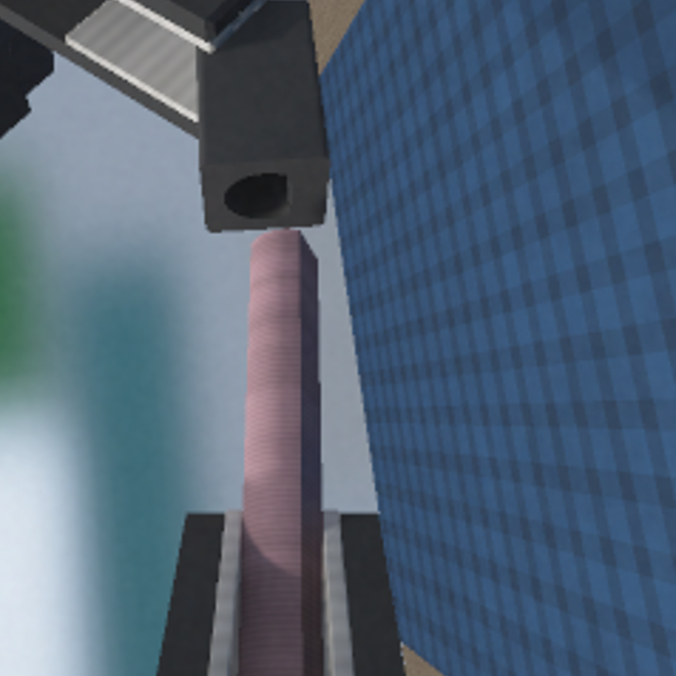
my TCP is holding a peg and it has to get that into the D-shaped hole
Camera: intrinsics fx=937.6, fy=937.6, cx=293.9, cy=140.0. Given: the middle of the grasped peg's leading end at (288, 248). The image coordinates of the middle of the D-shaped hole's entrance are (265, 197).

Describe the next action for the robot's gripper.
Swing the peg's tail end 5 degrees right, pivoting on its leading end. Twist it 19 degrees clockwise, as seen from its tail end. Move the peg 1.8 mm left and 3.8 mm towards the camera. Then guide it straight in.
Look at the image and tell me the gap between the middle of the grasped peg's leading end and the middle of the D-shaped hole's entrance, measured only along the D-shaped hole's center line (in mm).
3.7 mm
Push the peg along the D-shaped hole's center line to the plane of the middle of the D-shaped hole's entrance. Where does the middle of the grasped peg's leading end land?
(285, 216)
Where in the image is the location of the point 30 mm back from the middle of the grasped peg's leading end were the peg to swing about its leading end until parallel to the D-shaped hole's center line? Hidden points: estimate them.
(319, 579)
